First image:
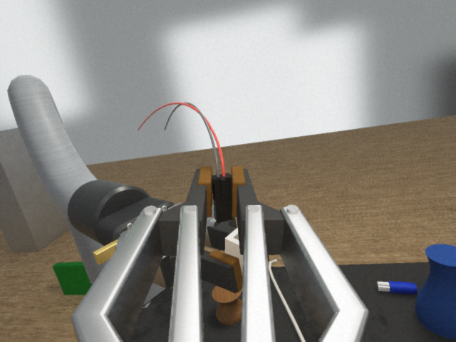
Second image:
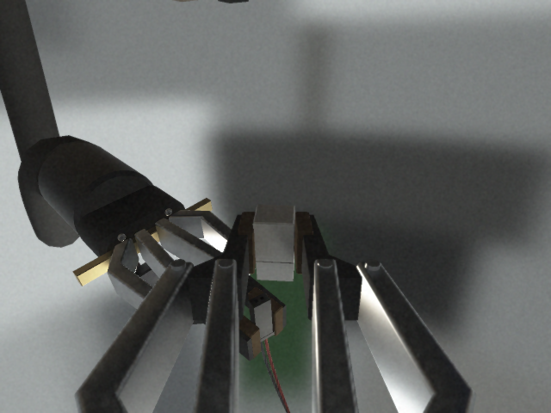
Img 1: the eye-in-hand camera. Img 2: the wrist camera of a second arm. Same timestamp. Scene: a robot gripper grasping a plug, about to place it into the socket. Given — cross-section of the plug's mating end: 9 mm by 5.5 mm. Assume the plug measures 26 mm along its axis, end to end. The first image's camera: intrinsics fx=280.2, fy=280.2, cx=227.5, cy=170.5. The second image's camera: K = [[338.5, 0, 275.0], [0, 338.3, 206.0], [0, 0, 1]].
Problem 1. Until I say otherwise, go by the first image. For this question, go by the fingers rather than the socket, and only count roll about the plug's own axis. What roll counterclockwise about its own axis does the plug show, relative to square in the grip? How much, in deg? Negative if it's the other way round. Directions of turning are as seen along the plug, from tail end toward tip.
15
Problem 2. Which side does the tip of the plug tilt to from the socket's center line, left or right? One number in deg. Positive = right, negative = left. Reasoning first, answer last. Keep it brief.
Tip at (223, 219)
20 mm back along its center line: (221, 186)
If it were straight, that would be at (223, 187)
The difference has a component of 1.8 px left
At about 1.89 px/mm, that's 1.8 / 1.89 = 1.0 mm
Its tail end leans asin(1.0 / 20) = 3° that way, so its tip points right
=> 3
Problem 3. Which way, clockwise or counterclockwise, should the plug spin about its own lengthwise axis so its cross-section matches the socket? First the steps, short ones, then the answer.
Across its tip, its midline runs from (215, 220) to (231, 217)
Matched to the socket, that would run from (218, 222) to (228, 215)
So it's rolled about 38° clockwise
=> Counterclockwise
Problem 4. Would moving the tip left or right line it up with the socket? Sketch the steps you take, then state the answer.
Tip at (223, 219), socket at (242, 235)
Gap along the axis ≈ 12.0 mm
Pushed straight in, it lands at (223, 236)
Its miss has a component of 18.7 px left
Scale that way ≈ 1.73 px/mm
Offset = 18.7 / 1.73 = 10.8 mm
=> Right
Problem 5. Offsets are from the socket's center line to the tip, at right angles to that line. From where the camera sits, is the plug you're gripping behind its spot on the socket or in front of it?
In front
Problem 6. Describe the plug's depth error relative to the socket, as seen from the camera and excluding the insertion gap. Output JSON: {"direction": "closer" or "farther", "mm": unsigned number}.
{"direction": "closer", "mm": 1.6}
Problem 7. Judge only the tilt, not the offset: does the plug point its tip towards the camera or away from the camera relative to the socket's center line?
Towards
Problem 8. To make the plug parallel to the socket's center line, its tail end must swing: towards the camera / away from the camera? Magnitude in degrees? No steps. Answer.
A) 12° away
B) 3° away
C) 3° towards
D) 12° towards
C
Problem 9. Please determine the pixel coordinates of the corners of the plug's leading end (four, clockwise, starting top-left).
(214, 218), (229, 215), (232, 220), (216, 223)
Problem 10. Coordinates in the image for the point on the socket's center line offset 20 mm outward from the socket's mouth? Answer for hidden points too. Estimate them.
(243, 205)
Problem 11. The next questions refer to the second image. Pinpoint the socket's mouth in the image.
(276, 270)
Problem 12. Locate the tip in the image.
(259, 299)
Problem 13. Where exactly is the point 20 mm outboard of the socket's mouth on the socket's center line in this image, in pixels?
(277, 297)
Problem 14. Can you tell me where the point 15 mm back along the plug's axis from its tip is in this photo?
(261, 320)
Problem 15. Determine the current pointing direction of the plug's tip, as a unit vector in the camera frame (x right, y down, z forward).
[-0.04, -0.84, -0.54]
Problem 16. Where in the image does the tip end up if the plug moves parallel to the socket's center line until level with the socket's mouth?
(258, 282)
